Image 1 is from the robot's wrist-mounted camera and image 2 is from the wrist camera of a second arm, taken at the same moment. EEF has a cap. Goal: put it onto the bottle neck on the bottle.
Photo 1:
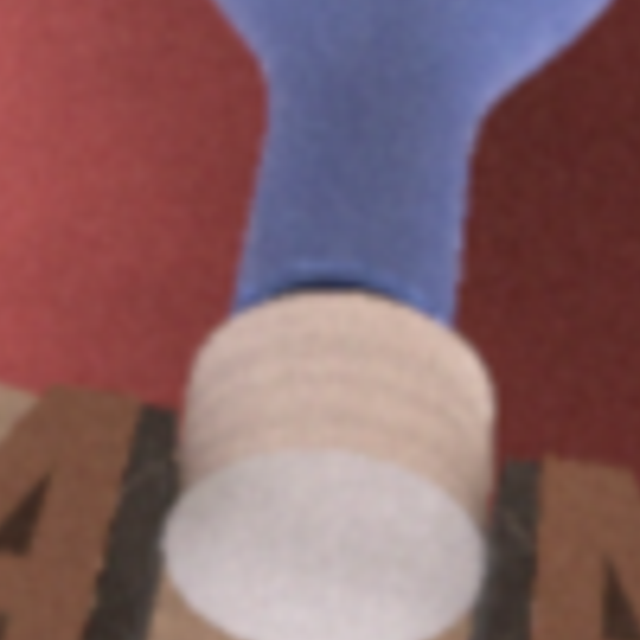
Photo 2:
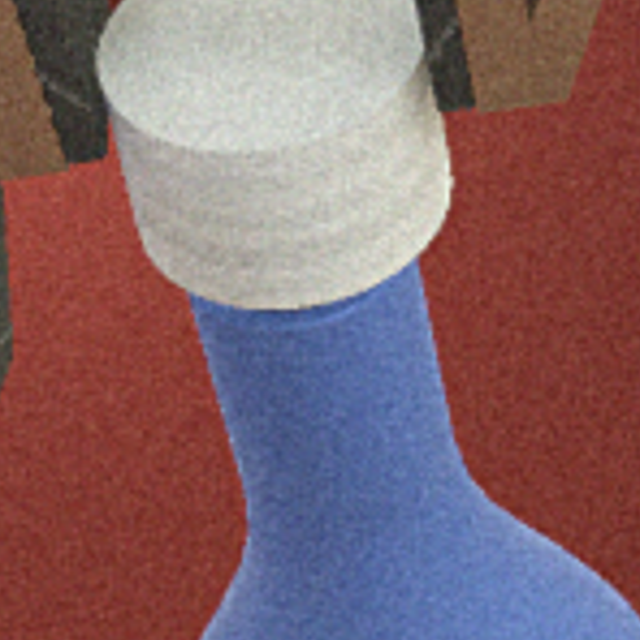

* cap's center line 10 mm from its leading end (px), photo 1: (326, 541)
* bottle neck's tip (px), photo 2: (295, 244)
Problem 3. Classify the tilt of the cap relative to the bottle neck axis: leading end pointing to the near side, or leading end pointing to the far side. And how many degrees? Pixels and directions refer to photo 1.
0°
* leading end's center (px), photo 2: (296, 200)
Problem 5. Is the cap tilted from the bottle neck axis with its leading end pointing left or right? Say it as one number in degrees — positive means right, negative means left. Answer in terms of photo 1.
-1
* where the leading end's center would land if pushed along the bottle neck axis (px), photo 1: (348, 353)
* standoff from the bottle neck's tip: 3.5 mm
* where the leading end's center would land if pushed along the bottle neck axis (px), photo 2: (307, 247)
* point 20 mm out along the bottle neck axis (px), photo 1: (295, 634)
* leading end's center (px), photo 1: (341, 398)
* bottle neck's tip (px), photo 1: (338, 346)
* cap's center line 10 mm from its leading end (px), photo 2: (266, 57)
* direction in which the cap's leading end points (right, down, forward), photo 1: [0.03, -0.69, 0.72]
